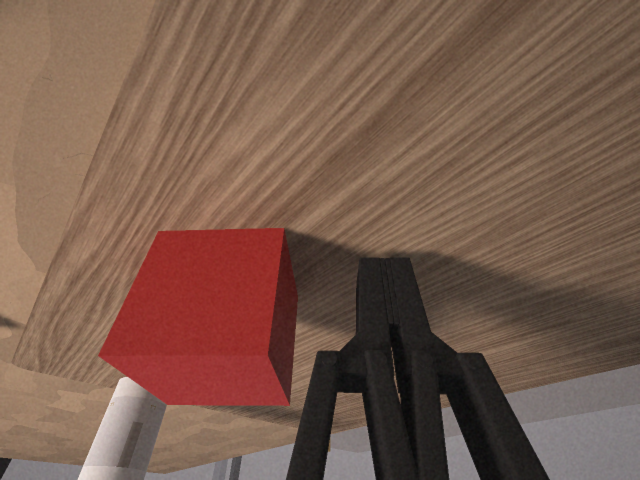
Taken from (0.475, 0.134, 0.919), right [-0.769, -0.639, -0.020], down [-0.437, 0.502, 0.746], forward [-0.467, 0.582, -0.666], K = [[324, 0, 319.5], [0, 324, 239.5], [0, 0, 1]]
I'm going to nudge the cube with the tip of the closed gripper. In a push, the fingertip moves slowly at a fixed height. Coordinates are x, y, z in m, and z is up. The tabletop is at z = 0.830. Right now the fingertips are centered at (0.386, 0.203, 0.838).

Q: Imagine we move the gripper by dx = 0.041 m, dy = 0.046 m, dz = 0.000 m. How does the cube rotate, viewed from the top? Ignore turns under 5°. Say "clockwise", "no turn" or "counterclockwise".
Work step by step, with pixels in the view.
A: The push goes from (381, 271) to (240, 281).
In the view, it goes mostly left.
The center of mass is at (224, 318). Projected to the push's height, it's at (233, 282).
The push's line passes through the center of mass.
Pushing left, through the center of mass, slides it with almost no turn.
Answer: no turn
